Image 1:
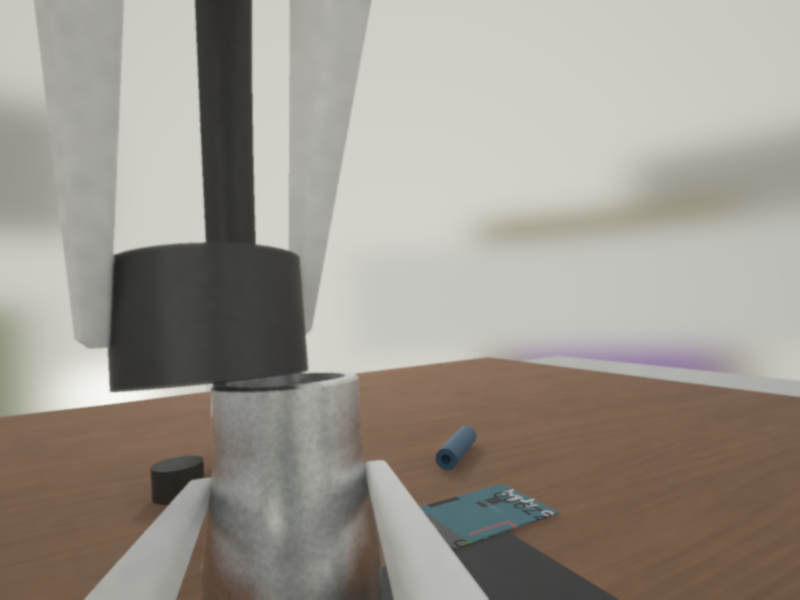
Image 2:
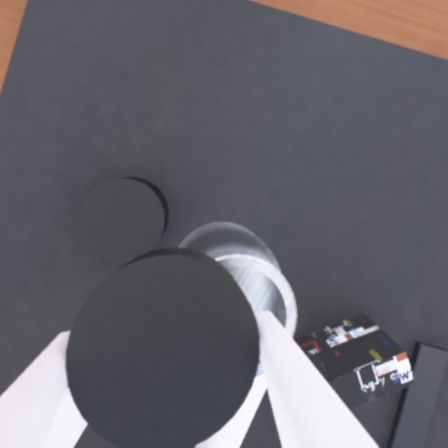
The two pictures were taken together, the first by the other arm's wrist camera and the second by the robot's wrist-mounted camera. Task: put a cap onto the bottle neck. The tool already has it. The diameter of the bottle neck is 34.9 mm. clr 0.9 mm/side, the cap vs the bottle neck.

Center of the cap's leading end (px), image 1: (215, 380)
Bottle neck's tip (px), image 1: (287, 378)
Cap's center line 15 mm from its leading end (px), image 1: (212, 313)
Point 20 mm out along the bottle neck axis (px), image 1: (283, 297)
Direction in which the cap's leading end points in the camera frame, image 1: [0.10, 0.99, -0.10]
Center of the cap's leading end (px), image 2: (171, 324)
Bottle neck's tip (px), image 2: (235, 318)
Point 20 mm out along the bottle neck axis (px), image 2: (243, 342)
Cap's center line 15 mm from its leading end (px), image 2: (168, 338)
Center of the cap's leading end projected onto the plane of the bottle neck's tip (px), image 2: (171, 322)
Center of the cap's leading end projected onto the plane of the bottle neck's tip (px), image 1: (216, 387)
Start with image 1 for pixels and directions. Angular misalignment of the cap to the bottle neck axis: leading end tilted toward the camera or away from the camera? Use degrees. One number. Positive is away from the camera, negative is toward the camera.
-4
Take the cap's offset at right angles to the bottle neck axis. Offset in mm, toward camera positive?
7.1 mm
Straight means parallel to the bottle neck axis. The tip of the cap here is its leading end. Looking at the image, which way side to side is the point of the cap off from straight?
Right
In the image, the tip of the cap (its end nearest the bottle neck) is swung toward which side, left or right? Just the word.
right
